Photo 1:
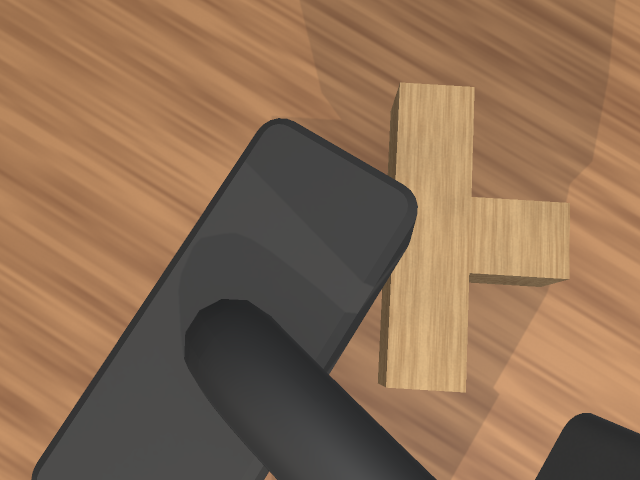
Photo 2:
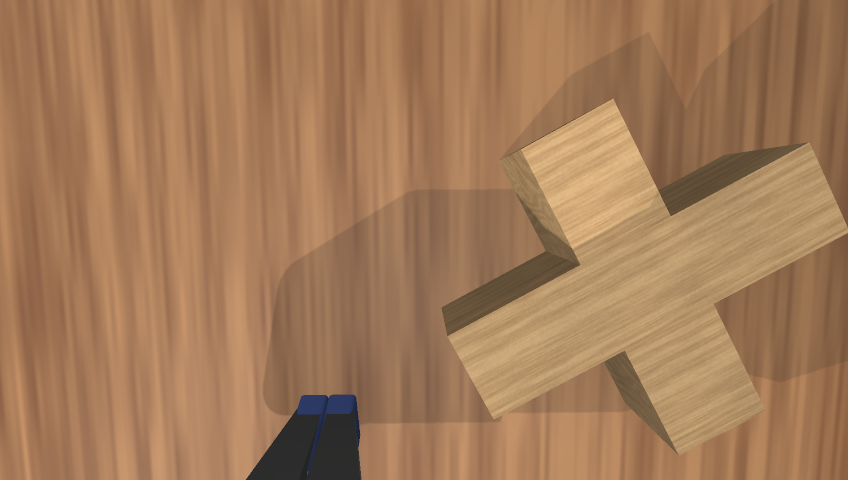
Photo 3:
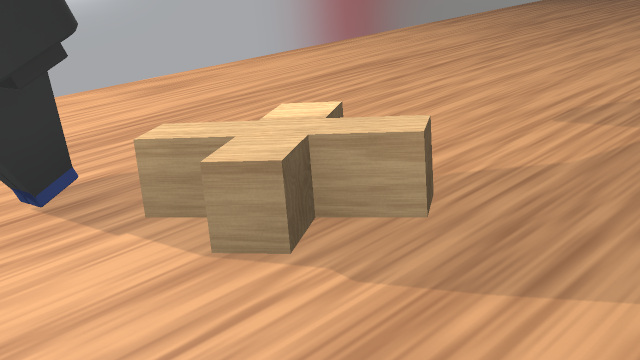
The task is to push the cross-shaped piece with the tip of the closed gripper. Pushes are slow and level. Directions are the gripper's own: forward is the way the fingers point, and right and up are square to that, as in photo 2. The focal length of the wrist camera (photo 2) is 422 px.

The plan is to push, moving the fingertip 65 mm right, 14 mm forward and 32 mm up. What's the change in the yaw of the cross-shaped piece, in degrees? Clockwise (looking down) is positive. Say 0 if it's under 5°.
0
